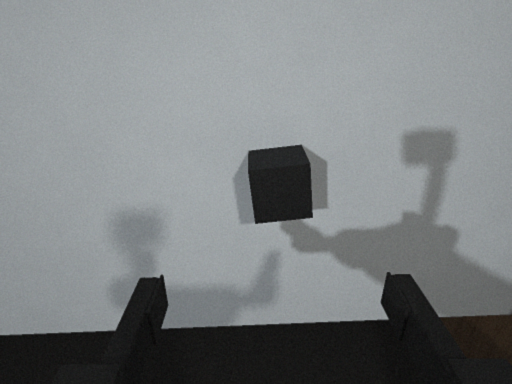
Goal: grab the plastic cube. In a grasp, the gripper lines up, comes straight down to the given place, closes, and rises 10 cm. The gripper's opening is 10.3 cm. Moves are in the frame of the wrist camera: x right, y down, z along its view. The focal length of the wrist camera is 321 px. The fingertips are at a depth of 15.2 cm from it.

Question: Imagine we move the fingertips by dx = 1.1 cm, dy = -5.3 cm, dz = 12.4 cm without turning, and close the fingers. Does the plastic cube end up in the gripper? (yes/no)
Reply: yes

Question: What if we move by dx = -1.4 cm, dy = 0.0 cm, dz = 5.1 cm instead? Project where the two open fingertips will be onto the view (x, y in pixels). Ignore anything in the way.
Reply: [166, 265] and [328, 263]

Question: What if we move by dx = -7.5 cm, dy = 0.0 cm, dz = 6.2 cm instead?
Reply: [80, 261] and [235, 259]

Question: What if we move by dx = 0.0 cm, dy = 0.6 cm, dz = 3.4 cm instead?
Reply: [182, 281] and [359, 279]

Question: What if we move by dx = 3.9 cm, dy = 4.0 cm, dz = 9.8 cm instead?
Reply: [252, 302] and [383, 300]

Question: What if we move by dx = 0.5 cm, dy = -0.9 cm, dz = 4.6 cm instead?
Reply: [194, 251] and [361, 249]

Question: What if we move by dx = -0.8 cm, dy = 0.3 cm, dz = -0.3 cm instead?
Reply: [147, 297] and [369, 295]

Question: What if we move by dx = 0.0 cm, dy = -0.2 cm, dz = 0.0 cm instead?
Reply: [166, 285] and [383, 283]

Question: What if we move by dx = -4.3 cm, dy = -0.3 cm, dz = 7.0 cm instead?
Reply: [133, 254] and [281, 252]
